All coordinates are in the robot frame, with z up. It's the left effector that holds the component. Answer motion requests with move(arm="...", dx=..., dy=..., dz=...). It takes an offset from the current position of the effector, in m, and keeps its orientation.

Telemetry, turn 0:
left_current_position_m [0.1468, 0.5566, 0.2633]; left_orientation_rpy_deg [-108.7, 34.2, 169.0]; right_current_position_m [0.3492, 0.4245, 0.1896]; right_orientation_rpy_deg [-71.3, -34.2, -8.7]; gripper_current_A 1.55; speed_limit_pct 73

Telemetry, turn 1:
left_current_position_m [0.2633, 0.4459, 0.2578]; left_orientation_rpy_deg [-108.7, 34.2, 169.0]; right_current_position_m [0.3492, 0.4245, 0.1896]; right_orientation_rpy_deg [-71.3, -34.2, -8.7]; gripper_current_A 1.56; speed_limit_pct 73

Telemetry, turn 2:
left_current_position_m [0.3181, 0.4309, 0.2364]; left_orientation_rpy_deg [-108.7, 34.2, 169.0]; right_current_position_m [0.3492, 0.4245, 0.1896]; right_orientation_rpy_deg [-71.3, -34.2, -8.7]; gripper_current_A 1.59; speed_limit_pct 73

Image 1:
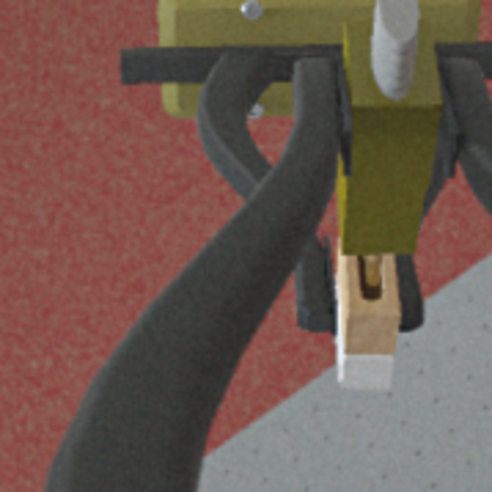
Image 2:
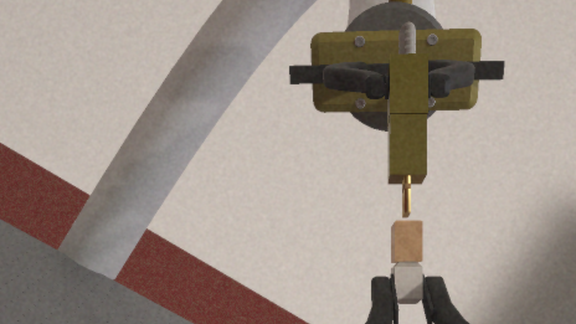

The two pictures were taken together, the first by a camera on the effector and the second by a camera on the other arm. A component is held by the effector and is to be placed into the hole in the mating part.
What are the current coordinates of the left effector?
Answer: [0.3181, 0.4309, 0.2364]
